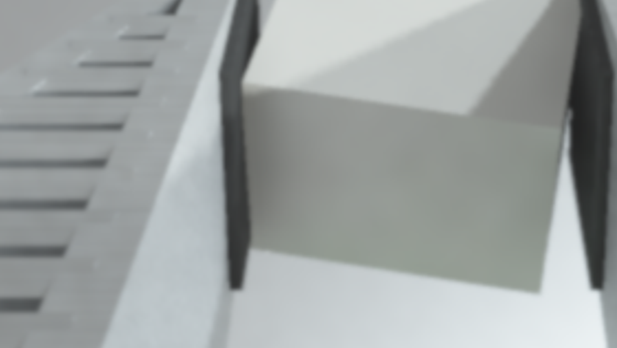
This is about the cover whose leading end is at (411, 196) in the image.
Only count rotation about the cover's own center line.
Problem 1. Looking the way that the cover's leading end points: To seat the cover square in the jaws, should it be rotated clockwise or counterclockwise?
counterclockwise

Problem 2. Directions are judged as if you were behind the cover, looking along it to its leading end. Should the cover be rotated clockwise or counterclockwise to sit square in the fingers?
counterclockwise

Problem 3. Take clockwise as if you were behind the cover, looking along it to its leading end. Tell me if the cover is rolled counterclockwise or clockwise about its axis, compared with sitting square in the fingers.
clockwise
